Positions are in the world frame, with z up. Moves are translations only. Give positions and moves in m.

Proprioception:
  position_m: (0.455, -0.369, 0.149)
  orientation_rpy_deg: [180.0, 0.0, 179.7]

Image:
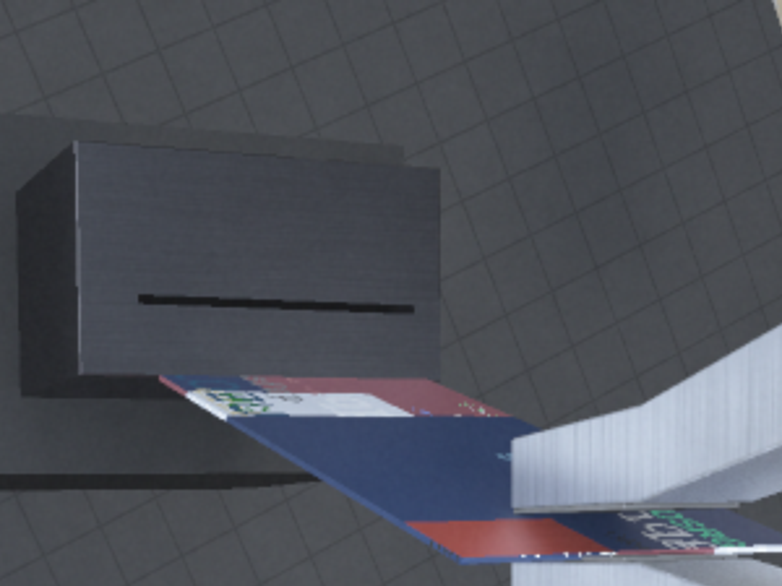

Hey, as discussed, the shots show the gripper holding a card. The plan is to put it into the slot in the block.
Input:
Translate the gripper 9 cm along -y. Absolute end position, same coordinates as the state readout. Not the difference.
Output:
(0.455, -0.459, 0.149)
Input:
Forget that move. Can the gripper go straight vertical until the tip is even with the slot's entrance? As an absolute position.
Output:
(0.455, -0.369, 0.143)
